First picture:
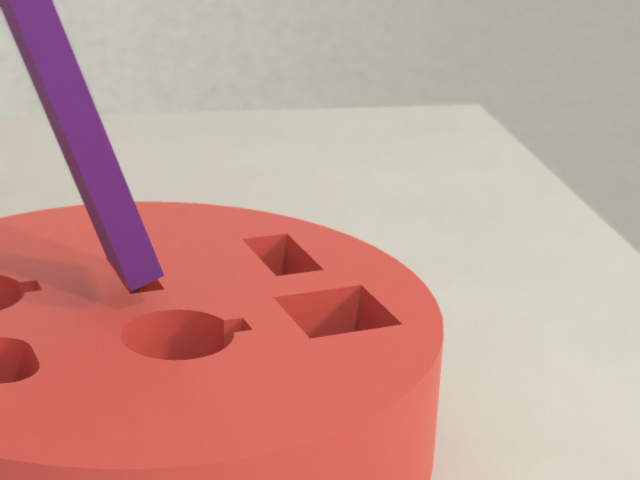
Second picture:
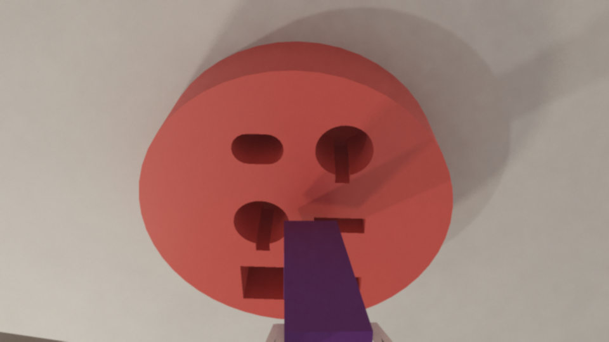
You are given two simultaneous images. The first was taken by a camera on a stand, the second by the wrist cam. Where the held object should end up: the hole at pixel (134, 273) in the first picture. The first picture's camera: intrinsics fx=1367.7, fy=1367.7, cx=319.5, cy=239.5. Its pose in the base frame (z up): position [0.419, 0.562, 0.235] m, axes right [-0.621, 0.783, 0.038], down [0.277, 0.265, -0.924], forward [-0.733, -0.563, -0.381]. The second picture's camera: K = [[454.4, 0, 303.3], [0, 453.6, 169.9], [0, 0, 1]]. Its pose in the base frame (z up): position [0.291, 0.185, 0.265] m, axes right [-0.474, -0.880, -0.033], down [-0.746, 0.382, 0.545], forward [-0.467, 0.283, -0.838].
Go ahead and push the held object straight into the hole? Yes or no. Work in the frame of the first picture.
No. Tilt the held object's tail end 19.7° to the right, pivoting on its tip. Move the held object 18.5 mm further from the camera. Then push it straight in.
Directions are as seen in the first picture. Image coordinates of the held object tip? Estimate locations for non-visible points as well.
(135, 267)
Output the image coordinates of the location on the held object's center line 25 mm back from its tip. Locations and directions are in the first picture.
(106, 199)
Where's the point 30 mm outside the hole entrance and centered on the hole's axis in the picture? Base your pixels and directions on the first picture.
(133, 189)
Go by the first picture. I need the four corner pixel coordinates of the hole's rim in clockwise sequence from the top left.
(105, 257), (138, 253), (164, 289), (130, 294)
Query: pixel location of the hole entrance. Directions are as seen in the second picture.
(339, 225)
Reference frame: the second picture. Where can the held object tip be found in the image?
(310, 229)
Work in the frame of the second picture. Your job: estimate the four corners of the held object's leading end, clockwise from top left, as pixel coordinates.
(283, 220), (336, 220), (336, 238), (283, 238)
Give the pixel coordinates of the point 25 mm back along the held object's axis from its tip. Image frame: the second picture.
(312, 246)
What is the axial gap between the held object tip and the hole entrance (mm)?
10.1
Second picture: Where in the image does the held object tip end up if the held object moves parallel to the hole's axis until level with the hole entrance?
(310, 218)
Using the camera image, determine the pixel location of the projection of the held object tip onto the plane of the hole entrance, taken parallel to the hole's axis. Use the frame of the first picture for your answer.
(135, 296)
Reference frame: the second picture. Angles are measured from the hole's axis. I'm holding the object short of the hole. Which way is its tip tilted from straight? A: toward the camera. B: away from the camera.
B
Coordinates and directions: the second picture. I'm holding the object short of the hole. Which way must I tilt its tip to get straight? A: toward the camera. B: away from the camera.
A
